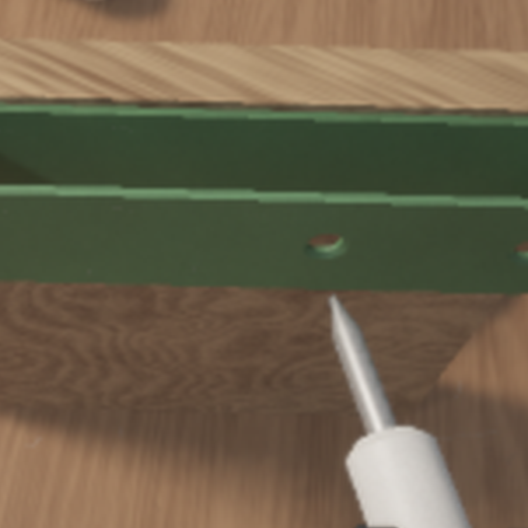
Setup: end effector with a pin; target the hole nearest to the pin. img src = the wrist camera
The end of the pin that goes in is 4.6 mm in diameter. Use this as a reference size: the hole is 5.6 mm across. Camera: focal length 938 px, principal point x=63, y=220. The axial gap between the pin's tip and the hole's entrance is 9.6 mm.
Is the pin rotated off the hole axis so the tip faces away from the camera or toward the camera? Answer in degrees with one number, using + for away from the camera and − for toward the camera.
-4
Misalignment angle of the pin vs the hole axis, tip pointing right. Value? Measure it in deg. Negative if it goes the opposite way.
-10
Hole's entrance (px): x=326, y=246
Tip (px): x=333, y=297
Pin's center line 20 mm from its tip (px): x=374, y=408
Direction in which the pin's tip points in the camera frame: [-0.16, -0.81, 0.56]
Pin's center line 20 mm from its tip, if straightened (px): x=352, y=409
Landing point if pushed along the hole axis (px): x=324, y=248
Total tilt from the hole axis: 10 deg
